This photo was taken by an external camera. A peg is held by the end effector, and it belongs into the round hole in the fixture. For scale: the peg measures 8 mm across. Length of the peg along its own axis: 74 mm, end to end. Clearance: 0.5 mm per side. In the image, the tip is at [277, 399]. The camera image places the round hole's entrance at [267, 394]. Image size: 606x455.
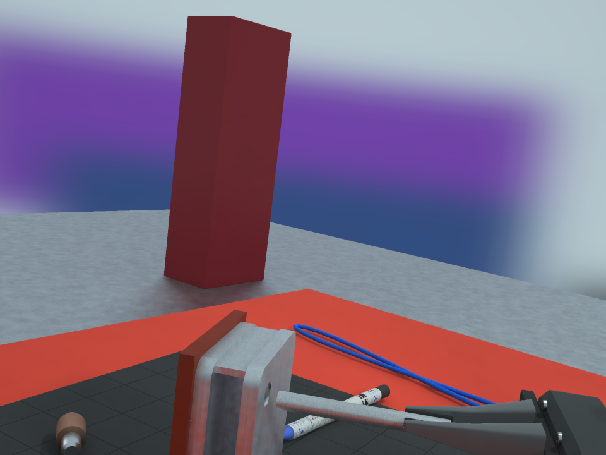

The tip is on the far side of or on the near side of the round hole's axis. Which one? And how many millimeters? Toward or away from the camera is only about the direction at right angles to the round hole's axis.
Hard to tell from this view: somewhere between 7.0 mm to the near side and 3.0 mm to the far side. I'd look again from closer, or from another side.

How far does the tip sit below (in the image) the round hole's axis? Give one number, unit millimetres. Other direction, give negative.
1.5

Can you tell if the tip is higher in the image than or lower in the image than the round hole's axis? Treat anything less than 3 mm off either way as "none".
none

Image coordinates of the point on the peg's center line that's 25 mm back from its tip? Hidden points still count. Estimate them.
[334, 409]

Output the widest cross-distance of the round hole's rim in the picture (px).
22 px

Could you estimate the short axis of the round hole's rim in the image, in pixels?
4 px

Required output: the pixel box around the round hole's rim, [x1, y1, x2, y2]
[264, 383, 270, 404]

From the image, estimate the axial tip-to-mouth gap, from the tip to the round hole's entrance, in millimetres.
4.9 mm

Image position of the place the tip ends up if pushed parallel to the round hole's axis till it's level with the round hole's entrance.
[267, 397]
